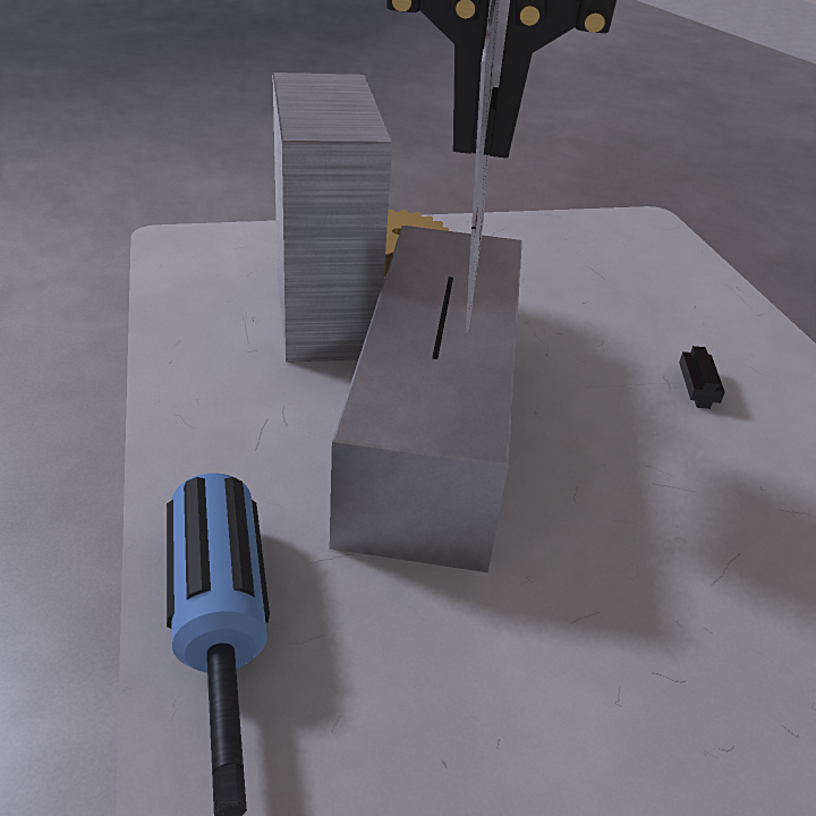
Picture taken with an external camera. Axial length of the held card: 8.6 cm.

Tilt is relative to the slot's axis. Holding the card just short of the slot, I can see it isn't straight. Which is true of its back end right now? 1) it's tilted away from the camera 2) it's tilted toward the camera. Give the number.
2
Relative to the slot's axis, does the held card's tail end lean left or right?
Left
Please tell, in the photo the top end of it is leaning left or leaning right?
left
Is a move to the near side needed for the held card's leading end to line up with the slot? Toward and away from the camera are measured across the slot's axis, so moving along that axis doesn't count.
No
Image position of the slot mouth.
x=443, y=314
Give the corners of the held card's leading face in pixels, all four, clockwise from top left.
x=480, y=222, x=483, y=222, x=468, y=329, x=465, y=329
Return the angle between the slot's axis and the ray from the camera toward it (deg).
59°
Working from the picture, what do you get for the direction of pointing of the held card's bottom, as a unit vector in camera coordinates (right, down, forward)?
[0.01, 0.63, 0.78]
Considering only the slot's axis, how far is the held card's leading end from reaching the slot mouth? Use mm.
21.1 mm
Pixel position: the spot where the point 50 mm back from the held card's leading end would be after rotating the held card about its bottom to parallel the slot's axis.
x=496, y=116
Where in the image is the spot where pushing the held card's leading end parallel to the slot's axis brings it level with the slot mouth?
x=467, y=328
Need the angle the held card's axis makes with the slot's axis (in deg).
14°
